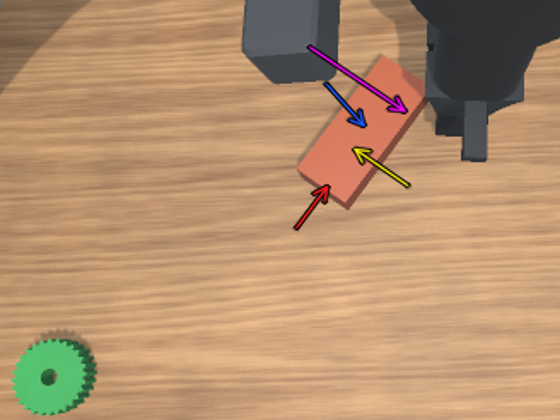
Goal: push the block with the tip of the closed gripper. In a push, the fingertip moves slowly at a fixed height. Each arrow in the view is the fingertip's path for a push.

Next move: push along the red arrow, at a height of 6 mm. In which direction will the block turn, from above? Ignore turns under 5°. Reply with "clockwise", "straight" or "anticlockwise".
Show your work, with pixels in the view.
The push goes from (296, 228) to (327, 186).
In the view, it goes mostly up.
The center of mass is at (365, 133).
The push's line passes through the center of mass.
Pushing up, through the center of mass, slides it with almost no turn.
Answer: straight
